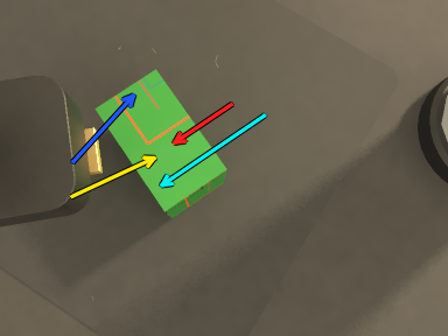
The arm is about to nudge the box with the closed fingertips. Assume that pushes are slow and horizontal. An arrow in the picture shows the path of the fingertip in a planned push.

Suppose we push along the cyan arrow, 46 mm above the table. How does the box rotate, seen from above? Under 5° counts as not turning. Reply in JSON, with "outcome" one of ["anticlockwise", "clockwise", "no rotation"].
{"outcome": "clockwise"}
